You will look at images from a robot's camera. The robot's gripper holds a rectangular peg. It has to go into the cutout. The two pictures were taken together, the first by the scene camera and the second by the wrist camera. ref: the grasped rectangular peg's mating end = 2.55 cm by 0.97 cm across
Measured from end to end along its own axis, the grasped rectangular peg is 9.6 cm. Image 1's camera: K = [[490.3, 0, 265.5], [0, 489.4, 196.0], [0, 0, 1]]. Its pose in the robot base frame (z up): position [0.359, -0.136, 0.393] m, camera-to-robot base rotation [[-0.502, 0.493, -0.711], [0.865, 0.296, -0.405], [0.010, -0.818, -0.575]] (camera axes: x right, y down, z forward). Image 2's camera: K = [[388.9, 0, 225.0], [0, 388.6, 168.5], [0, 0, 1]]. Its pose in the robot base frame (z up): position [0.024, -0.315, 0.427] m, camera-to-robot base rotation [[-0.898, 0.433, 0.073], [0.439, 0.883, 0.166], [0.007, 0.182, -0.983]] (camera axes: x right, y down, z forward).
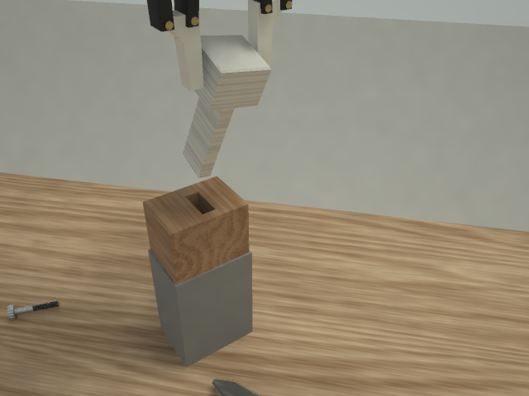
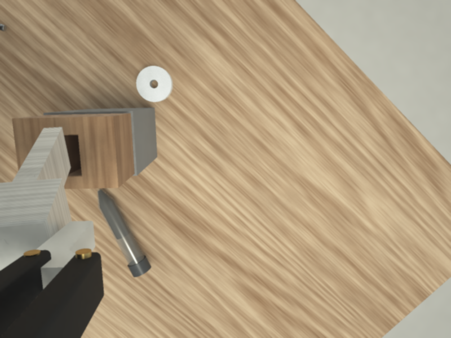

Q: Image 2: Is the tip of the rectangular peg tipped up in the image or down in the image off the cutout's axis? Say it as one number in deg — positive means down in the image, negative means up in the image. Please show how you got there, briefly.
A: Tip at x=57, y=147
50 mm back along its center line: x=36, y=195
If it were straight, that would be at x=10, y=162
The difference has a component of 40.2 px down in the image
At about 2.26 px/mm, that's 40.2 / 2.26 = 17.8 mm
Its rear end leans asin(17.8 / 50) = 21° that way, so its tip points up in the image
Answer: -21
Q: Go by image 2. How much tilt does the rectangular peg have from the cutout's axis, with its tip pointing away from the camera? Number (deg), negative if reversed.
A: 3
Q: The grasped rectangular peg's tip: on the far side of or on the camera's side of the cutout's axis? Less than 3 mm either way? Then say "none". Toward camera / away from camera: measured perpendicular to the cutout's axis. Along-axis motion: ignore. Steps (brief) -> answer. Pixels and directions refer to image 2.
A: Image 2: tip at x=57, y=147, cutout at x=71, y=155
Image 1: tip at x=196, y=165, cutout at x=200, y=202
Let g be the gap along the axis, d the offset away from image 2's camera, and s the offset downward in image 2
s ≈ -7.1 mm
In image 2 it looks 4.7 mm out along the axis: 0.39 g + 0.92 d + 0.03 s = 4.7
In image 1 it looks 27.2 mm out along the axis: 0.81 g - 0.4 d - 0.42 s = 27.2
Solving: g = 26.9 mm, d = -6.1 mm
Answer: Camera's side
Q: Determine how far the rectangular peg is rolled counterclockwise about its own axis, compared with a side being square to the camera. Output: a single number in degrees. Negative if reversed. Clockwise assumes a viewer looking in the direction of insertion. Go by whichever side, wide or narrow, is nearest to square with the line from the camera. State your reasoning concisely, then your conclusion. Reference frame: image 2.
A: Across its tip, its midline runs from x=50, y=148 to x=65, y=147
Square to the camera, that would run from x=50, y=144 to x=65, y=150
So it's rolled about 31° counterclockwise
Answer: 31
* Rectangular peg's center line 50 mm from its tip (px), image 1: x=213, y=111
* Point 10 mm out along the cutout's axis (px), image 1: x=199, y=191
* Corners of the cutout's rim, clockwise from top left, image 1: x=185, y=196, x=197, y=191, x=215, y=208, x=202, y=213
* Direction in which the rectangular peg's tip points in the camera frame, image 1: [-0.32, 0.66, 0.68]
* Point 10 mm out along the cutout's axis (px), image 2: x=65, y=158
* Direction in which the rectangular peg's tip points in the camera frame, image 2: [-0.17, -0.48, 0.86]
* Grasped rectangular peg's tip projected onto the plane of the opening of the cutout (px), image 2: x=75, y=142
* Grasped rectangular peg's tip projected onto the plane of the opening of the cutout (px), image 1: x=198, y=195
